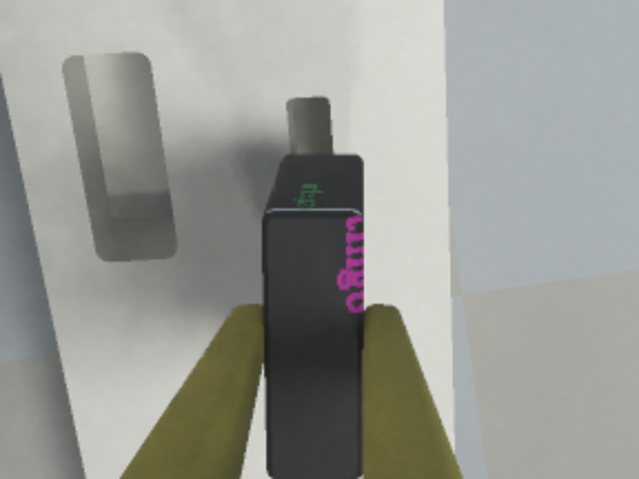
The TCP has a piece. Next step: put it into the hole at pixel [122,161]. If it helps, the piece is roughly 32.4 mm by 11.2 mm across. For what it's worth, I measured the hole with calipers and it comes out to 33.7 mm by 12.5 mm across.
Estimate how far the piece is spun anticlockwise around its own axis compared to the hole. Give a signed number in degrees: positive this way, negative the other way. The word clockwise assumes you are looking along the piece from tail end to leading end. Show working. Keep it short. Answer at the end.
Across its leading end, its midline runs from (287, 267) to (358, 267)
Matched to the hole, that would run from (287, 269) to (358, 265)
So it's rolled about 3° clockwise
Answer: -3

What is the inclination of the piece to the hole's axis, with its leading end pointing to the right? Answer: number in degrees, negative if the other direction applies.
4

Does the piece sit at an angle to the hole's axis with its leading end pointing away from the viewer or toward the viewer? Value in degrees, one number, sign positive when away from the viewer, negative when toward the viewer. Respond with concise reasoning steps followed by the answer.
If it were straight, the piece would be seen about 32° from end-on
It's seen about 18° from end-on
Its tail end leans 32 - 18 = 14° toward the viewer, so its leading end points away from the viewer
Answer: 14

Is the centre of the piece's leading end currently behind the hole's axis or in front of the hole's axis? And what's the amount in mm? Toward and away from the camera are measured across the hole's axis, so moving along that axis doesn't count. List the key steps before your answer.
Leading end at (323, 267), hole at (122, 161)
Gap along the axis ≈ 15.9 mm
Pushed straight in, it lands at (323, 211)
Its miss has a component of 15.3 px away from the viewer
Scale that way ≈ 5.97 px/mm
Offset = 15.3 / 5.97 = 2.6 mm
Answer: 2.6 mm behind

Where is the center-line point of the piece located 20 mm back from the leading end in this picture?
(317, 318)

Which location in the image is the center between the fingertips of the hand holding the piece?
(316, 322)

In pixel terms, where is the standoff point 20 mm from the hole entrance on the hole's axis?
(97, 229)

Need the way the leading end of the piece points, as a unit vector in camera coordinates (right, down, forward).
[0.00, -0.23, 0.97]

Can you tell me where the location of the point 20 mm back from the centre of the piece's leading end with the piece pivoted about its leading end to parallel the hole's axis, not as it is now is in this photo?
(322, 353)

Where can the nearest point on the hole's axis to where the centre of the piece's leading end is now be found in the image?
(103, 214)
